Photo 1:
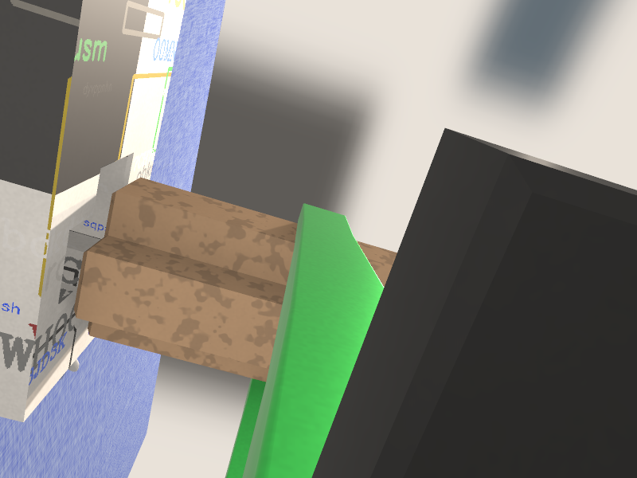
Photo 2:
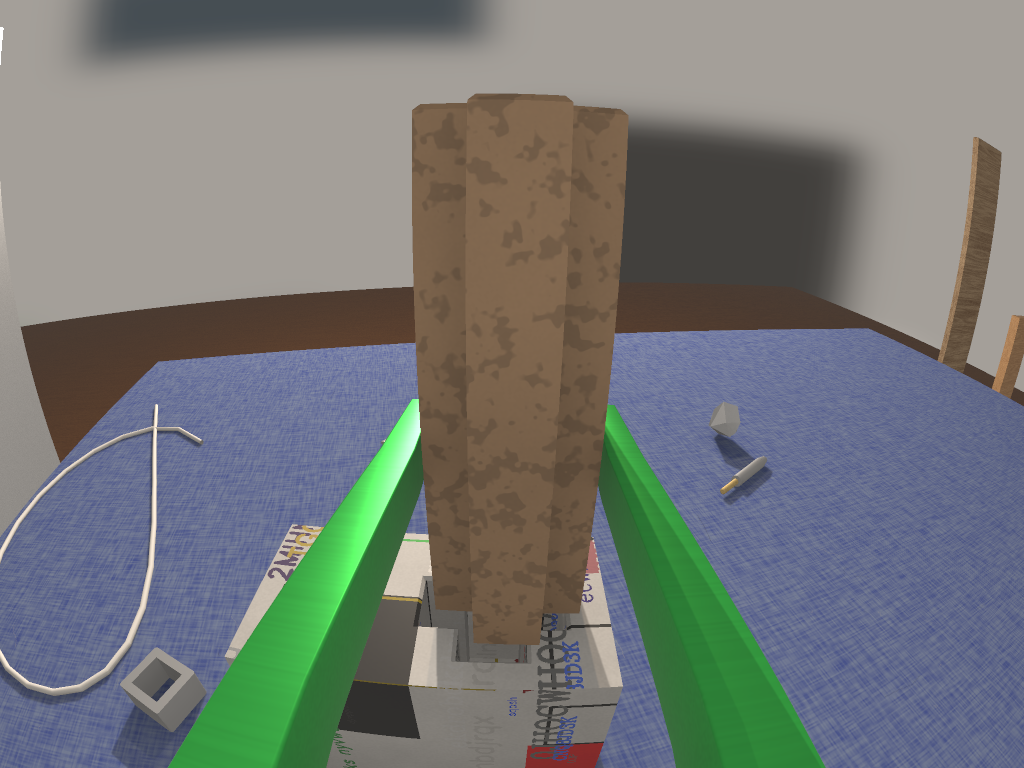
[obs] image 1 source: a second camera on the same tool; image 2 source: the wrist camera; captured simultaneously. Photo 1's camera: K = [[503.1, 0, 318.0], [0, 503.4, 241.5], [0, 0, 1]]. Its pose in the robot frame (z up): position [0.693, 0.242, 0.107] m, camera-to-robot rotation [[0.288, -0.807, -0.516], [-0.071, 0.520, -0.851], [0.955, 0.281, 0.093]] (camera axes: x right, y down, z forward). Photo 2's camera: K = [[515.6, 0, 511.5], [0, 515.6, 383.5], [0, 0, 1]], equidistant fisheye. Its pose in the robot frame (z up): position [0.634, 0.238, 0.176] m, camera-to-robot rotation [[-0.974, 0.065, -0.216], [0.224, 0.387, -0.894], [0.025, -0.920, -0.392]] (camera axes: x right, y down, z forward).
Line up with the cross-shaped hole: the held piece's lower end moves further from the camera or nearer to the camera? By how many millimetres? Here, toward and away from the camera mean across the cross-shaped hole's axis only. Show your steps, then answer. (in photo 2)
Photo 2: tip at (508, 594), cross-shaped hole at (493, 603)
Photo 1: tip at (110, 253), cross-shaped hole at (104, 240)
Let g be the gap along the axis, d the offset away from photo 2's camera, and s the offset to the right in photo 2
s ≈ 4.1 mm
In photo 2 it looks 2.6 mm out along the axis: 0.68 g + 0.74 d - 0.02 s = 2.6
In photo 1 it looks 2.4 mm out along the axis: 0.96 g + 0.26 d + 0.12 s = 2.4
Solving: g = 1.3 mm, d = 2.4 mm
So: 2.4 mm nearer

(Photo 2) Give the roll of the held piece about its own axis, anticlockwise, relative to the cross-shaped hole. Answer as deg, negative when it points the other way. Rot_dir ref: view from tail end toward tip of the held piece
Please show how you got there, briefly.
Across its tip, its midline runs from (443, 591) to (572, 594)
Matched to the cross-shaped hole, that would run from (443, 592) to (572, 593)
So it's rolled about 1° clockwise
So: -1

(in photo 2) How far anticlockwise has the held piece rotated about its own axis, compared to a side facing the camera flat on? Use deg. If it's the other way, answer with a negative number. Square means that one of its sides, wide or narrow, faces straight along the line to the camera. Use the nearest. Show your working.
Across its tip, its midline runs from (443, 591) to (572, 594)
Square to the camera, that would run from (443, 591) to (572, 594)
So it's rolled about 0°
So: 0
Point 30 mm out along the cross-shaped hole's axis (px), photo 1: (224, 274)
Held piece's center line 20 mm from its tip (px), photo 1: (188, 275)
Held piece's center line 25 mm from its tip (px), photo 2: (509, 525)
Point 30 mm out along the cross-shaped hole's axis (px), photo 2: (493, 519)
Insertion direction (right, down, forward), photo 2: [-0.03, 0.92, 0.39]
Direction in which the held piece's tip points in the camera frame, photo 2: [-0.02, 0.92, 0.39]
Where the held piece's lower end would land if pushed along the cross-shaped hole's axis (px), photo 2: (507, 597)
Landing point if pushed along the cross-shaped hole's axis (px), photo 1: (105, 252)
